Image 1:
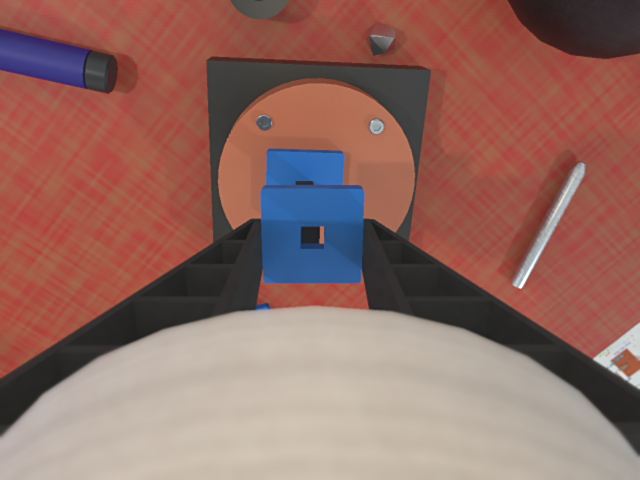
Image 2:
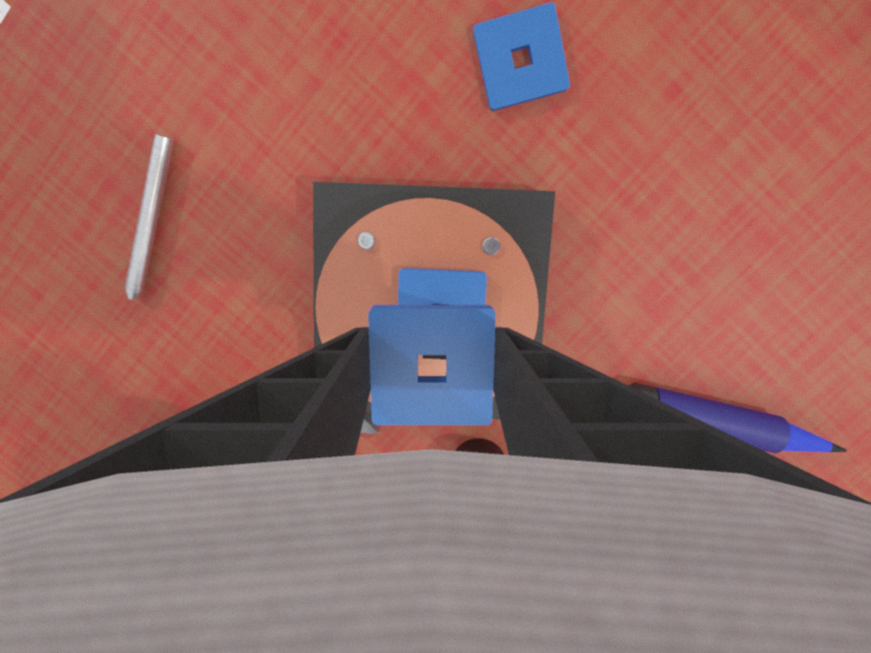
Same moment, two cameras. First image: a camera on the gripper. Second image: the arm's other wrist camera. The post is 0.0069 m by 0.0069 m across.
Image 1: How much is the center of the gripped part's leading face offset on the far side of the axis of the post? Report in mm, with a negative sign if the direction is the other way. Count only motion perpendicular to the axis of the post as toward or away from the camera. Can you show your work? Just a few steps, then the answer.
Image 1: leading end at [312, 232], post at [309, 238]
Image 2: leading end at [431, 362], post at [435, 347]
Let g be the gap along the axis, d the offset away from image 1's camera, and s the offset to the right in image 1
s ≈ 1.1 mm
In image 1 it looks -1.7 mm out along the axis: 0.41 g + 0.91 d - 0.01 s = -1.7
In image 2 it looks 4.3 mm out along the axis: 0.25 g - 0.93 d + 0.27 s = 4.3
Solving: g = 3.4 mm, d = -3.4 mm
=> -3.4

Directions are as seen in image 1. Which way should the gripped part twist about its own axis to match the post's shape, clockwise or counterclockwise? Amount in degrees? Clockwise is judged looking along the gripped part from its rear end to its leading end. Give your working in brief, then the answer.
Across its leading end, its midline runs from [263, 232] to [361, 232]
Matched to the post, that would run from [263, 230] to [361, 234]
So it's rolled about 2° counterclockwise
=> Clockwise, 2 degrees

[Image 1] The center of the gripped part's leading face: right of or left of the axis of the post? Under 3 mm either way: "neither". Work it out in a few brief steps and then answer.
Leading end at [312, 232], post at [309, 238]
Gap along the axis ≈ 3.5 mm
Pushed straight on, it lands at [311, 228]
Its miss has a component of 3.1 px right
Scale that way ≈ 2.91 px/mm
Offset = 3.1 / 2.91 = 1.1 mm
=> neither

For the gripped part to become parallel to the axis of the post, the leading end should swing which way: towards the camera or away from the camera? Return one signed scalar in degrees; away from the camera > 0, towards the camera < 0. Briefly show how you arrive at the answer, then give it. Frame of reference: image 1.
If it were straight, the gripped part would be seen about 24° from end-on
It's seen about 20° from end-on
Its rear end leans 24 - 20 = 4° towards the camera, so its leading end points away from the camera
=> -4

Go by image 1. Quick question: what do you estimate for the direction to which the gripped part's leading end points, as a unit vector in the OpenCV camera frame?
[-0.01, -0.35, 0.94]

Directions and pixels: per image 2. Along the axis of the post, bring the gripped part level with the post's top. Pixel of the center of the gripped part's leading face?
[432, 359]

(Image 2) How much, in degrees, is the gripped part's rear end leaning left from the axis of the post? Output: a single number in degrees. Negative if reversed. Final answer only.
-3

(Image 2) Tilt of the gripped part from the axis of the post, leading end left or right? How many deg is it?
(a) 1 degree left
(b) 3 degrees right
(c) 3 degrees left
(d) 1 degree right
c

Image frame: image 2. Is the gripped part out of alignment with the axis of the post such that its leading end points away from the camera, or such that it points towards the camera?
Towards

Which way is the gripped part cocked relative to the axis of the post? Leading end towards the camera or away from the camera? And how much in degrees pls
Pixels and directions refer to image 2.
Towards, 3 degrees
